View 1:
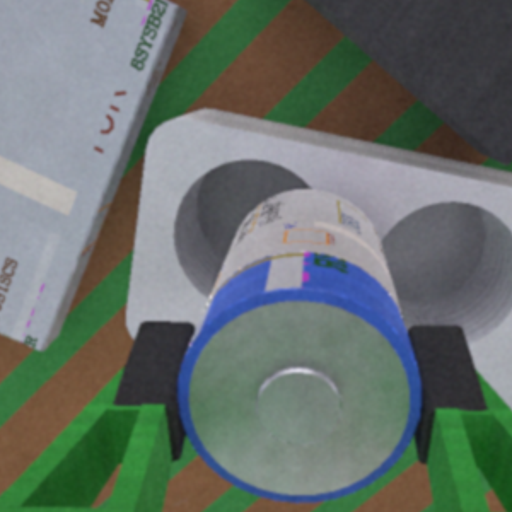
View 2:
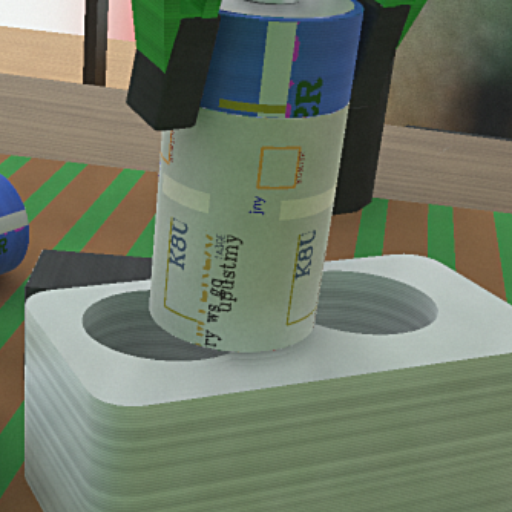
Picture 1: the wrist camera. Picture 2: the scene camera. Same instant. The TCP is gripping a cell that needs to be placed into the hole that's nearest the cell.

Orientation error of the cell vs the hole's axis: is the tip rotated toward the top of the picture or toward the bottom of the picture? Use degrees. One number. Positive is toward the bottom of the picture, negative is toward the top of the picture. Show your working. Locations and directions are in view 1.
Tip at [307, 264]
50 mm back along its center line: [301, 367]
If it were straight, that would be at [307, 353]
The difference has a component of 14.4 px toward the bottom of the picture
At about 6.2 px/mm, that's 14.4 / 6.2 = 2.3 mm
Its back end leans asin(2.3 / 50) = 3° that way, so its tip points toward the top of the picture
Answer: -3
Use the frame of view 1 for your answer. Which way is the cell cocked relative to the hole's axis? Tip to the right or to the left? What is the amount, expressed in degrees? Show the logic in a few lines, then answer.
Tip at [307, 264]
50 mm back along its center line: [301, 367]
If it were straight, that would be at [307, 353]
The difference has a component of 6.5 px to the left
At about 6.74 px/mm, that's 6.5 / 6.74 = 1.0 mm
Its back end leans asin(1.0 / 50) = 1° that way, so its tip points to the right
Answer: Right, 1 deg
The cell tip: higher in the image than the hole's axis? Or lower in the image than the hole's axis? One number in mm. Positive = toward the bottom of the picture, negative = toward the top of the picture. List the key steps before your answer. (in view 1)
Tip at [307, 264], hole at [251, 239]
Gap along the axis ≈ 1.7 mm
Pushed straight in, it lands at [307, 262]
Its miss has a component of 23.5 px toward the bottom of the picture
Scale that way ≈ 4.49 px/mm
Offset = 23.5 / 4.49 = 5.2 mm
Answer: +5.2
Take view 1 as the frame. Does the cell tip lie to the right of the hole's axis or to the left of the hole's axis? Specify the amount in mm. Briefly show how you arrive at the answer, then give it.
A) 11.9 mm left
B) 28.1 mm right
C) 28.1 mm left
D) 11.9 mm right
Tip at [307, 264], hole at [251, 239]
Gap along the axis ≈ 1.7 mm
Pushed straight in, it lands at [307, 262]
Its miss has a component of 54.8 px to the right
Scale that way ≈ 4.61 px/mm
Offset = 54.8 / 4.61 = 11.9 mm
Answer: D
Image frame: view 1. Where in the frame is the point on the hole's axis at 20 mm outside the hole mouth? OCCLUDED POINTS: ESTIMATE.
[244, 263]
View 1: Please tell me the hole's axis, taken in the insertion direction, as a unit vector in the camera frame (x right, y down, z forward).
[0.00, -0.34, 0.94]
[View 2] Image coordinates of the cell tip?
[231, 313]
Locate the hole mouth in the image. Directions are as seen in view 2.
[166, 323]
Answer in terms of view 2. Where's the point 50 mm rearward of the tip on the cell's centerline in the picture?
[260, 62]
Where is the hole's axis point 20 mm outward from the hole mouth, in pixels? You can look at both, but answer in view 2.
[173, 227]
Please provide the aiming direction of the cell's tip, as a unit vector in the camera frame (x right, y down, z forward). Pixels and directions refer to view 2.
[-0.05, 0.87, 0.49]
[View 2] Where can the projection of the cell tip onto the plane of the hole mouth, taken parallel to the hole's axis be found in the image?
[230, 321]
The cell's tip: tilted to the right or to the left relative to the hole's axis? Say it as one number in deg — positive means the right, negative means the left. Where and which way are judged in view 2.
-1
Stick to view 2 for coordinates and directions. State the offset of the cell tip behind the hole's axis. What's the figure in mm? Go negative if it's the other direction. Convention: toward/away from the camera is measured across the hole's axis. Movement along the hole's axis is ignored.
+3.2
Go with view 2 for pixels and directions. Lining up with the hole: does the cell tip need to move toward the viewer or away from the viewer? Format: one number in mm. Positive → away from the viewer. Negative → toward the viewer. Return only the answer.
-3.2
